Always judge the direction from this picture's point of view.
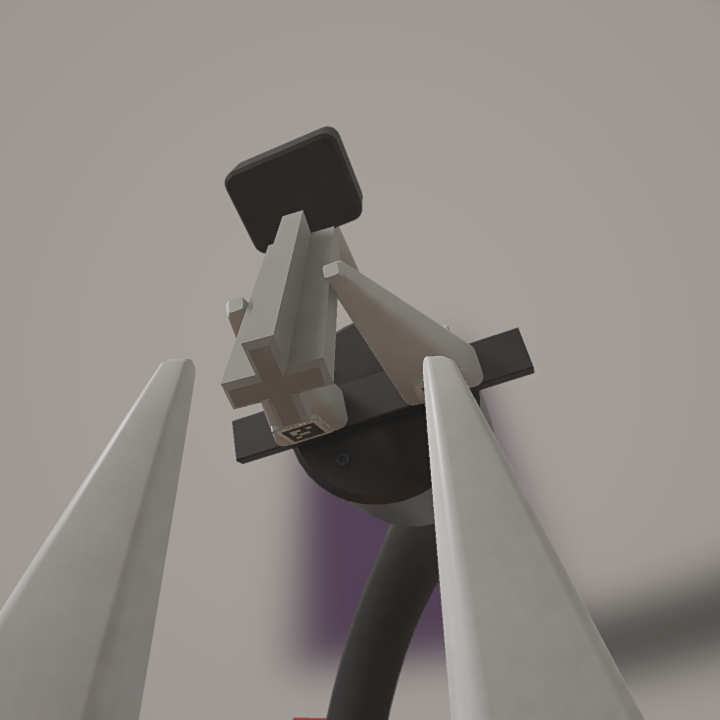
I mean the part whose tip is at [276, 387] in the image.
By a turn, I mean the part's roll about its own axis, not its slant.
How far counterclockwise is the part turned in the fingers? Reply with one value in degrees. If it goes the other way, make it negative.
-5
